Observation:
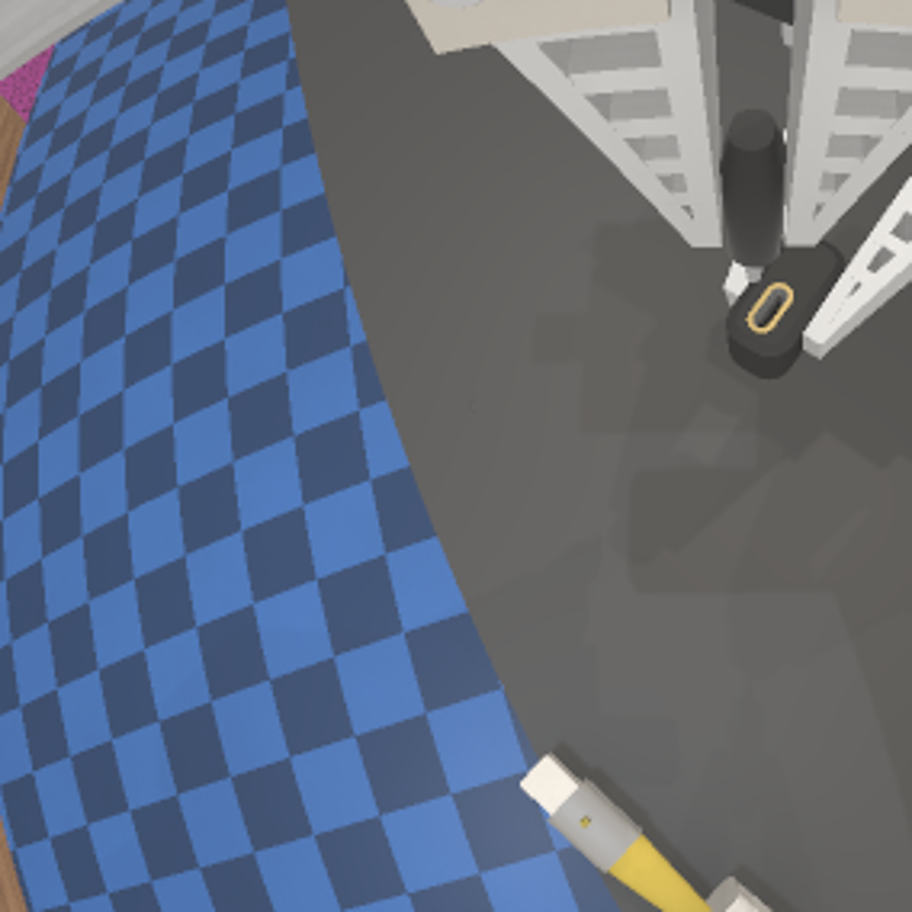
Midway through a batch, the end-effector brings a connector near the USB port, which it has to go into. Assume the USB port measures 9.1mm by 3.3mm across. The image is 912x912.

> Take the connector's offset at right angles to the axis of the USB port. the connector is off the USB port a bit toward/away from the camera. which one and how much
away, 2.5 mm
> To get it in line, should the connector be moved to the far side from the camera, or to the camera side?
To the camera side, 2.5 mm.
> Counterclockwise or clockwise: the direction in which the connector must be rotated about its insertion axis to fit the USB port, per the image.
clockwise
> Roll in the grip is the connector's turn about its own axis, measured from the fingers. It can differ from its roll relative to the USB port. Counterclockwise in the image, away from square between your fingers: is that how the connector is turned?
No
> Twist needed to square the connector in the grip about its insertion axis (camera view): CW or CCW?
CCW
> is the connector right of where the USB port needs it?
no
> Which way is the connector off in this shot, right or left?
It's off to the left.
